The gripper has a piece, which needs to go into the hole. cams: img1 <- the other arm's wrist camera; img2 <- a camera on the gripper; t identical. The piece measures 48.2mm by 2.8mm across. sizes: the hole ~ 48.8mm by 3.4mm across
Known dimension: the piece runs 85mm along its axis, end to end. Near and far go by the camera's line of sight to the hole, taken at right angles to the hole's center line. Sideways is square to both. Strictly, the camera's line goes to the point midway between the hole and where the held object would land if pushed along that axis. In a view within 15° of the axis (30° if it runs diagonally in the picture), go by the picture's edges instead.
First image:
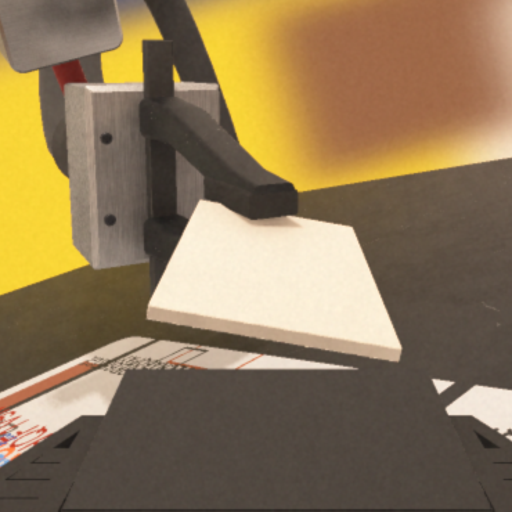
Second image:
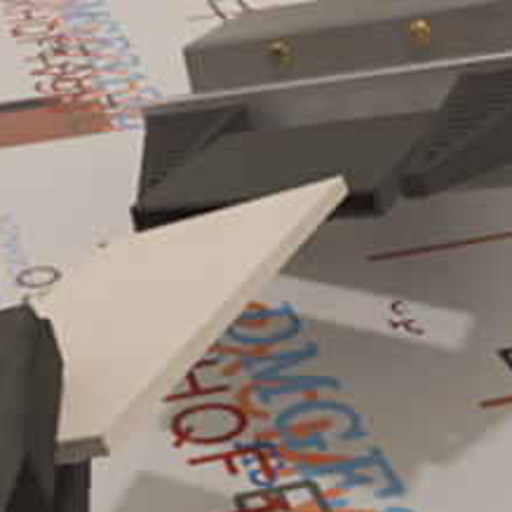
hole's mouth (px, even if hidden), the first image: (276, 383)
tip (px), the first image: (274, 334)
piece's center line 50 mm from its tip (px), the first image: (275, 252)
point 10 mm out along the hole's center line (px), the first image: (276, 356)
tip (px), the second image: (221, 218)
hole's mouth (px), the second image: (249, 212)
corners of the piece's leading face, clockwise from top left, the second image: (110, 241), (342, 175), (348, 191), (116, 255)
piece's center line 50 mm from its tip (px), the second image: (86, 342)
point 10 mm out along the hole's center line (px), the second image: (228, 231)
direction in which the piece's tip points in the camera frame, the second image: [0.46, -0.37, 0.80]
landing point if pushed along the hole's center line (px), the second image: (247, 194)
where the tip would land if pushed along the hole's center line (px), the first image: (274, 365)

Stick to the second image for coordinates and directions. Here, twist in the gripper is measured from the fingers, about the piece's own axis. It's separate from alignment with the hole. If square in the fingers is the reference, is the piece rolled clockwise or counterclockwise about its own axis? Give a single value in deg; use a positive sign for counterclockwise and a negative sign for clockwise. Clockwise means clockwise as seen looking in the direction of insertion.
+10.5

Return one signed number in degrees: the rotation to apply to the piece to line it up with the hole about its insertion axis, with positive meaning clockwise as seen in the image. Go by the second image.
10.5

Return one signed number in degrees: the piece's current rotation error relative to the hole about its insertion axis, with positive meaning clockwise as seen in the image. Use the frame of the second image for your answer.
-10.5

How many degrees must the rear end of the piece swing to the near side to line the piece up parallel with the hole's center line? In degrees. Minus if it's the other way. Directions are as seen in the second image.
0.0

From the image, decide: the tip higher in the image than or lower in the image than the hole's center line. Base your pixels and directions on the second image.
higher

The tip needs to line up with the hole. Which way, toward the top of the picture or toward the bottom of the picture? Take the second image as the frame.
down

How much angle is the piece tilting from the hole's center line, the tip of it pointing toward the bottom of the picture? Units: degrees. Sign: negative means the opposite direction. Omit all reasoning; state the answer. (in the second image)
0.0
